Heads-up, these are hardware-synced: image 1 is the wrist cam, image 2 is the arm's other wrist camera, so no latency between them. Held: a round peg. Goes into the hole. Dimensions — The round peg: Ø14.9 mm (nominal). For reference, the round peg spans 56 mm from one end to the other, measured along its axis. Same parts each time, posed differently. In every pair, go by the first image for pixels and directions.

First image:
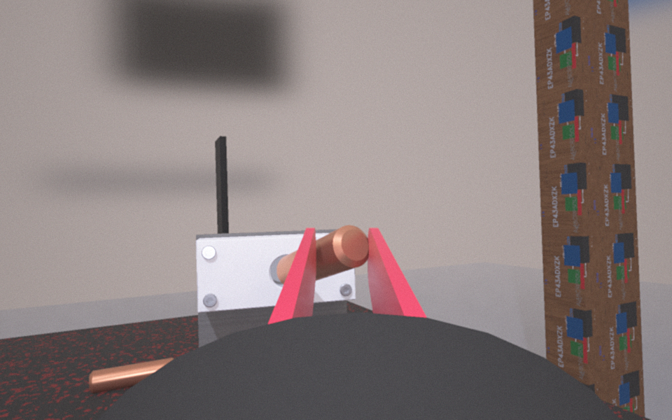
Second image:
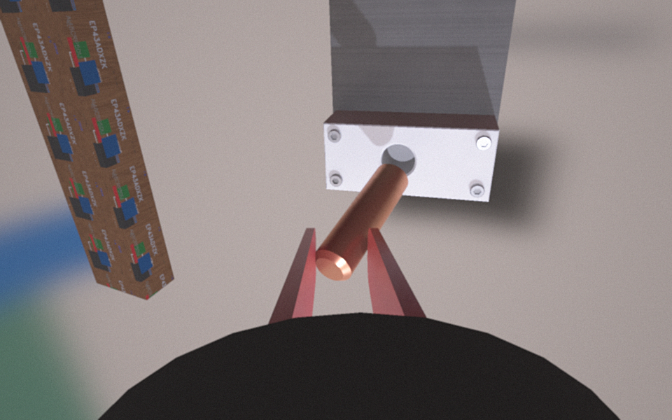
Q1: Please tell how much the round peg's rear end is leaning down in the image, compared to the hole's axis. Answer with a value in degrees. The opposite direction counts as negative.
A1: -15.6
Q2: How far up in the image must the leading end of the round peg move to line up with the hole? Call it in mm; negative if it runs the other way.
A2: -2
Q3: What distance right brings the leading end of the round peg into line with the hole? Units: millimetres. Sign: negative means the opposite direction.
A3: 0
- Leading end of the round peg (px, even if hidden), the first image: [290, 271]
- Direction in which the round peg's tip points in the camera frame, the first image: [-0.48, 0.29, 0.83]
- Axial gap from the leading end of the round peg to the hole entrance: 13 mm

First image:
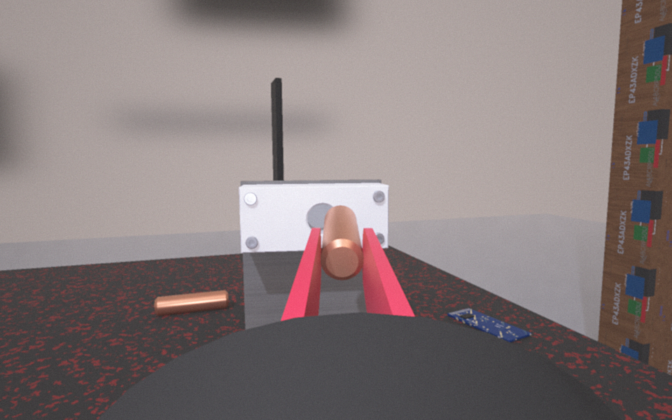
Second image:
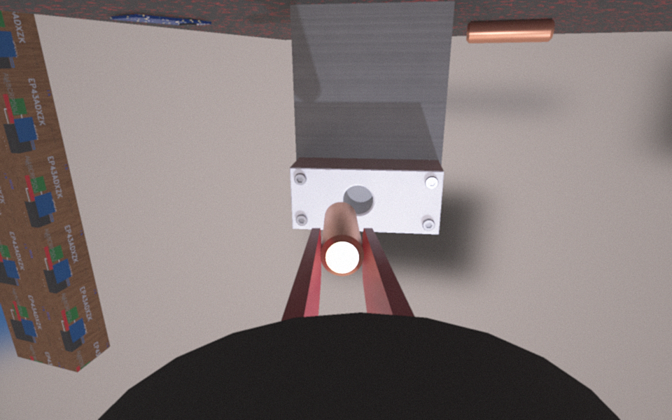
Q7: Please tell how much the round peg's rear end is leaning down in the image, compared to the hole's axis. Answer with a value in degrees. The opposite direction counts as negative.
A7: 6.5
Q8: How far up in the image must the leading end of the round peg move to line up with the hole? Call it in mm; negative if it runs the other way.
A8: -2
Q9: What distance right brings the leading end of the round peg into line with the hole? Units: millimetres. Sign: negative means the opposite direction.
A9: -7
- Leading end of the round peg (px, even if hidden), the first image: [340, 219]
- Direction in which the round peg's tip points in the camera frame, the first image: [0.00, -0.23, 0.97]
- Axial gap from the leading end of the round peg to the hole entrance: 18 mm
